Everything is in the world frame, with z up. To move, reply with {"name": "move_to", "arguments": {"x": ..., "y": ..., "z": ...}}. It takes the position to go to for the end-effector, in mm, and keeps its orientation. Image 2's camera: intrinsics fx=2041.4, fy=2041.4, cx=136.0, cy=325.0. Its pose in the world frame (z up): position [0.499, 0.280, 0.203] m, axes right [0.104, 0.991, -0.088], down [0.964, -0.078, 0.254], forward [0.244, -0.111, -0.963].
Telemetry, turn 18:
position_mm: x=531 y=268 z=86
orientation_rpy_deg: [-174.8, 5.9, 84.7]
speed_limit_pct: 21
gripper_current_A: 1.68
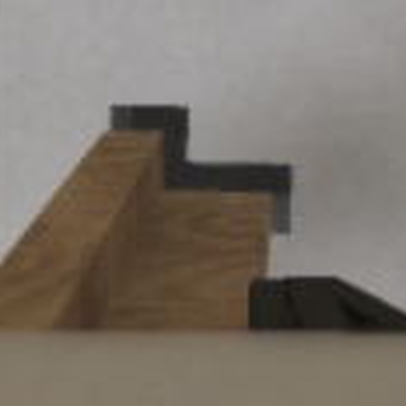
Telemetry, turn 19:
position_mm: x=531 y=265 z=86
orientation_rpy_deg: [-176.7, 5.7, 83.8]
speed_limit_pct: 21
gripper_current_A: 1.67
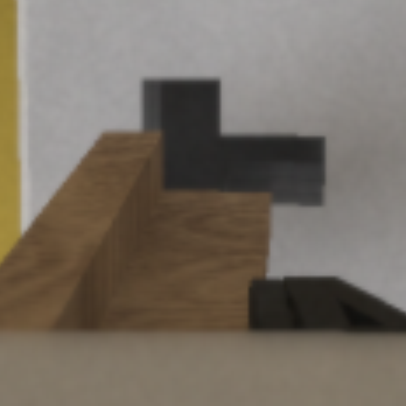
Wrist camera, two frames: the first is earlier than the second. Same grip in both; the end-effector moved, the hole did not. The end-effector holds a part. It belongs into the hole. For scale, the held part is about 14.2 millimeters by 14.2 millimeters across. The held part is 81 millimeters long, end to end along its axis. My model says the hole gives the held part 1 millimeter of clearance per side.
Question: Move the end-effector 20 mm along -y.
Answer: {"name": "move_to", "arguments": {"x": 531, "y": 245, "z": 86}}
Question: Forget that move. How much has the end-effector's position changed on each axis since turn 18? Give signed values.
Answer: x=0 y=-3 z=0
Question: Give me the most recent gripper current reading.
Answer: 1.67 A
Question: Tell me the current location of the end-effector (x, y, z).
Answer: x=531 y=265 z=86
